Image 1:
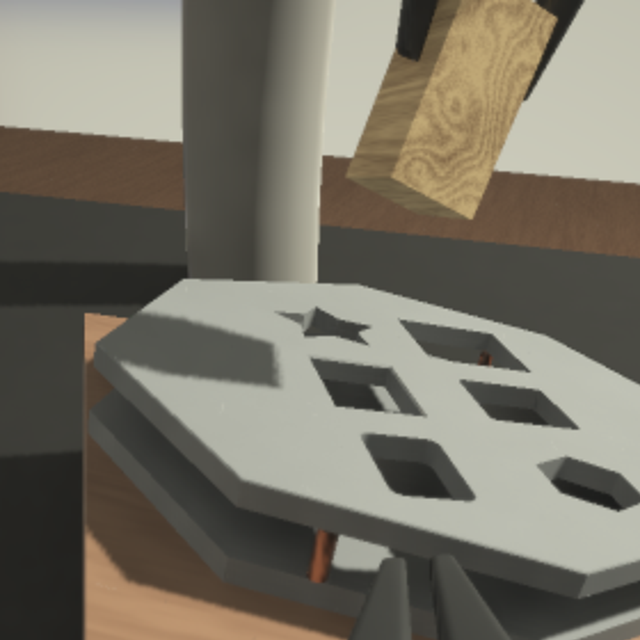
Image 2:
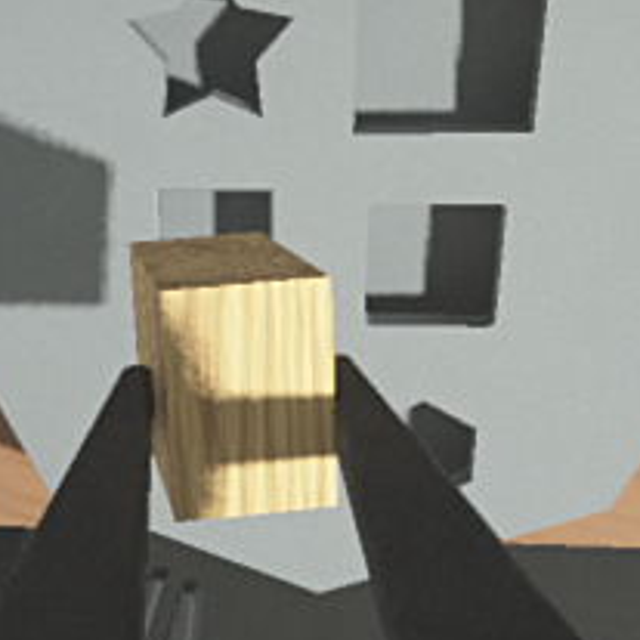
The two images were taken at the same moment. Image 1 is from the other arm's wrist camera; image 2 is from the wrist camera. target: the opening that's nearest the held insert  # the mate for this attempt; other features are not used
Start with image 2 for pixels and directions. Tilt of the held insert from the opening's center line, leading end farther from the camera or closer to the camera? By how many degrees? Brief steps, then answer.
Leading end at [200, 328]
30 mm back along its center line: [228, 368]
If it were straight, that would be at [183, 407]
The difference has a component of 42.3 px closer to the camera
At about 5.47 px/mm, that's 42.3 / 5.47 = 7.7 mm
Its rear end leans asin(7.7 / 30) = 15° that way, so its leading end points farther from the camera
Answer: 15° farther

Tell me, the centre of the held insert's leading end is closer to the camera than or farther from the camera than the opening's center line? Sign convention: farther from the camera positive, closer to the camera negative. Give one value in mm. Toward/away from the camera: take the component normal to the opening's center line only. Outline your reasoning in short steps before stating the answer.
Image 2: leading end at [200, 328], opening at [215, 265]
Image 1: leading end at [406, 197], opening at [365, 384]
Let g be the gap along the axis, d the offset away from image 2's camera, and s the offset to the right in image 2
s ≈ -0.3 mm
In image 2 it looks 12.0 mm out along the axis: 0.38 g + 0.93 d = 12.0
In image 1 it looks 49.4 mm out along the axis: 0.94 g - 0.33 d + 0.04 s = 49.4
Solving: g = 49.9 mm, d = -7.5 mm
Answer: -7.5

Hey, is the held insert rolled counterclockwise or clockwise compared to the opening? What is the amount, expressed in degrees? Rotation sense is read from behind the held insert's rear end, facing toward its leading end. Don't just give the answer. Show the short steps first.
Across its leading end, its midline runs from [135, 334] to [264, 322]
Matched to the opening, that would run from [135, 332] to [264, 324]
So it's rolled about 1° counterclockwise
Answer: 1° counterclockwise

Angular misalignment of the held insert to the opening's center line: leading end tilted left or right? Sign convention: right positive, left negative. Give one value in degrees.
-11
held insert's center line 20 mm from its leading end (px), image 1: [437, 121]
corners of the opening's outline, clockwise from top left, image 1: [309, 355], [389, 366], [425, 415], [336, 405]
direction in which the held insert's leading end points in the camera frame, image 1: [-0.39, 0.89, 0.22]
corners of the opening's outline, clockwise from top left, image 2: [156, 191], [270, 190], [270, 335], [163, 334]
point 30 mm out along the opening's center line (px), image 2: [203, 319]
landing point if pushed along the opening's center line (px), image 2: [220, 234]
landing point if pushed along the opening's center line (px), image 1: [362, 375]

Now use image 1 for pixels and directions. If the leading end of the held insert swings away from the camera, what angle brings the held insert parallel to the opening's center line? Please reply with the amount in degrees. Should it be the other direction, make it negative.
16
